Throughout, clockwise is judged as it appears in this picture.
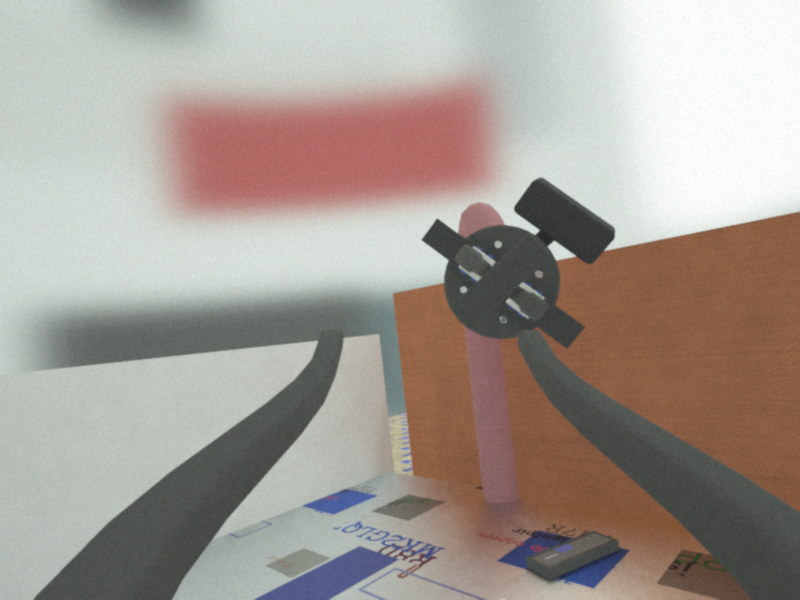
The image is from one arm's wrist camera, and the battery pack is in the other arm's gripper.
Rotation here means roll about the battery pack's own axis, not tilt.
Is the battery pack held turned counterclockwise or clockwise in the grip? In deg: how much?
Clockwise, 10 degrees
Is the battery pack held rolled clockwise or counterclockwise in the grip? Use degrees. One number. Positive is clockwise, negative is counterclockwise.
10
